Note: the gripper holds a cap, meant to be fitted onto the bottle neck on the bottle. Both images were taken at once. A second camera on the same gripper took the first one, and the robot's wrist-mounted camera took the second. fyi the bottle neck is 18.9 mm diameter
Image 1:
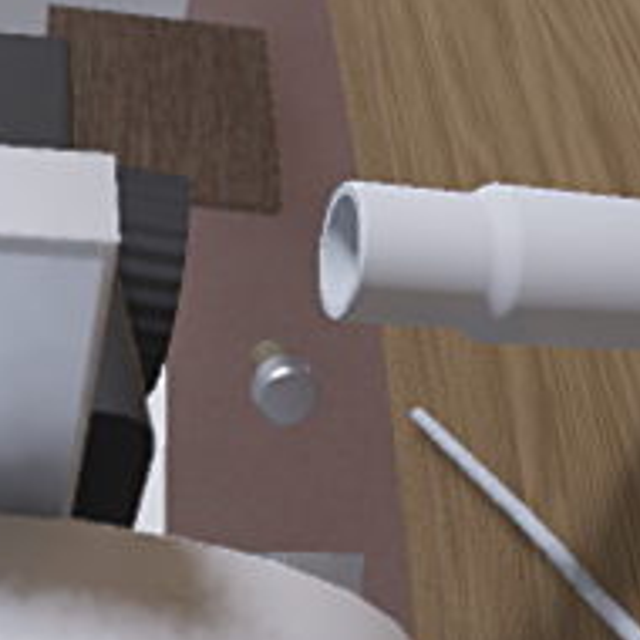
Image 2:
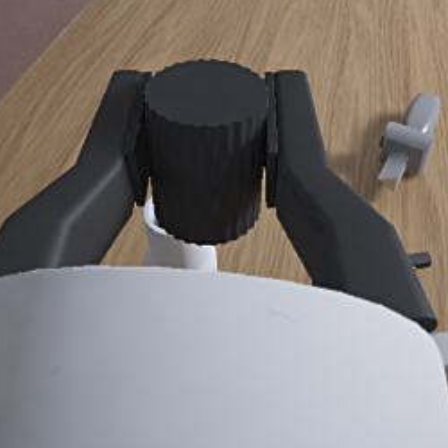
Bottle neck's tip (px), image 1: x=339, y=250
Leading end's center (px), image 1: x=167, y=286
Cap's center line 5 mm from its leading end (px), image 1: x=121, y=279
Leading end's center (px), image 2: x=206, y=206
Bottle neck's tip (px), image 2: x=175, y=210
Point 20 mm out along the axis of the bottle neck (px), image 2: x=169, y=160
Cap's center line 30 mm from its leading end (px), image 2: x=206, y=94
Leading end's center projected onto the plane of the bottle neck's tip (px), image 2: x=210, y=272
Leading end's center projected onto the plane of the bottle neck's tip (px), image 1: x=397, y=306
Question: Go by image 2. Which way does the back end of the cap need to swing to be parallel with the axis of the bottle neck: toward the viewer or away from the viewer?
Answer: Toward
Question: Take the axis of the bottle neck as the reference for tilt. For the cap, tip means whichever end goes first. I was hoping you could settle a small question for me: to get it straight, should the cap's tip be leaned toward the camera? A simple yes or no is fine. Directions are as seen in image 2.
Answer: No
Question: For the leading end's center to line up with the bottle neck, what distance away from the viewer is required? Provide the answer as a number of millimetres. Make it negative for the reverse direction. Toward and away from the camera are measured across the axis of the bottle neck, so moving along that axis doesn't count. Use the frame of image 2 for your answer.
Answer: +23
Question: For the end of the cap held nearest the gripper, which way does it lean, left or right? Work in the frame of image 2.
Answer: right
